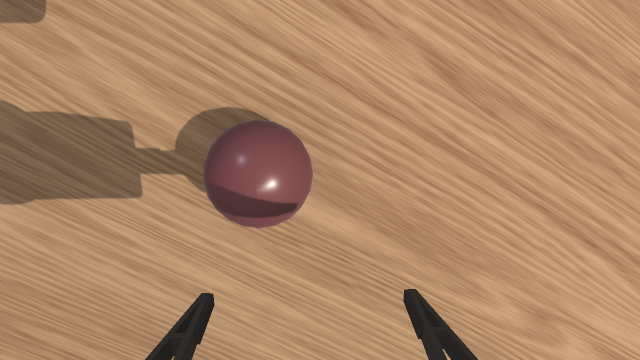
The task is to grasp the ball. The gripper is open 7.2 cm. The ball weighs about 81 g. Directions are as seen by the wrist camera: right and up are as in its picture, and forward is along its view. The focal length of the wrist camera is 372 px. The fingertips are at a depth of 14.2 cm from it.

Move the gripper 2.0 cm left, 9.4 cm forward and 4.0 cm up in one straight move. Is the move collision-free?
No.

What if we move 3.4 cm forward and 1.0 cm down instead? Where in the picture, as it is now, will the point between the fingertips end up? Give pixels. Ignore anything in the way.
[311, 294]

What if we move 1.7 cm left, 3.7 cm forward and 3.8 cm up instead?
[277, 194]
